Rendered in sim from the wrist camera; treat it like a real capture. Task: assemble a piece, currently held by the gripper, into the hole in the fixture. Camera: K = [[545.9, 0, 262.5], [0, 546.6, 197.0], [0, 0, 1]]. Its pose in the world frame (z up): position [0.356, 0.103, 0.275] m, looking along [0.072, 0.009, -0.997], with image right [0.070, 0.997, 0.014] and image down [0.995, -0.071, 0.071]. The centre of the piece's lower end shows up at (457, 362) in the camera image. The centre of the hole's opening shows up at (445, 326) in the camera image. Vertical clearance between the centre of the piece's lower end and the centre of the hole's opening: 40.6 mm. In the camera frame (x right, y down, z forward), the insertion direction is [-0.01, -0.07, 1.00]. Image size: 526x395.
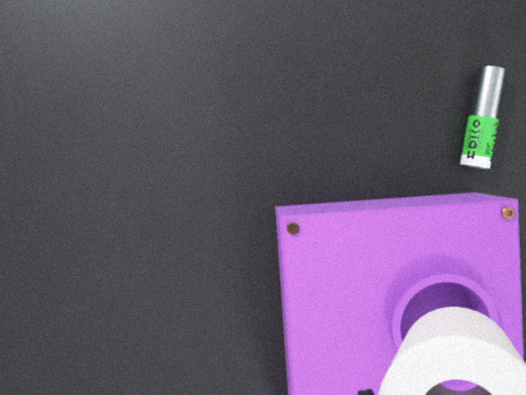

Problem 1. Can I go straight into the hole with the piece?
Not yet. Swing the piece's tail end 20 deg to the right and 9 deg toward the bottom of the picture, pivoting on its leading end. Move the piece 9.9 mm to the right. Then push it straight in.
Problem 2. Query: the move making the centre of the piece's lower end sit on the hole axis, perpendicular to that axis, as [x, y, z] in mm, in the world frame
[0.4, 9.9, 0.0]
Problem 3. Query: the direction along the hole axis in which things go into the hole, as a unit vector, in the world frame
[0.00, 0.00, -1.00]
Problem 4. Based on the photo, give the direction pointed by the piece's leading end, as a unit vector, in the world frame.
[0.18, 0.32, -0.93]
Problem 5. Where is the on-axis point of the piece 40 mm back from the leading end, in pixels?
(458, 388)
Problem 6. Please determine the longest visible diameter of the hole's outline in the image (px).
91 px
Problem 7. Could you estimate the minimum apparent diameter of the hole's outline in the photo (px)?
88 px
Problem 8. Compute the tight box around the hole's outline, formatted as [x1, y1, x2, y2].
[400, 282, 490, 371]
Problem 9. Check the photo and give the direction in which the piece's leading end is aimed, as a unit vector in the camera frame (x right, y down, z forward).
[0.32, 0.09, 0.94]
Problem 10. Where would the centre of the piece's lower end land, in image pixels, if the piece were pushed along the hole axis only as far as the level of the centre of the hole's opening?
(422, 327)
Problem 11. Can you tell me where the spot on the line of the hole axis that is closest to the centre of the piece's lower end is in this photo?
(484, 361)
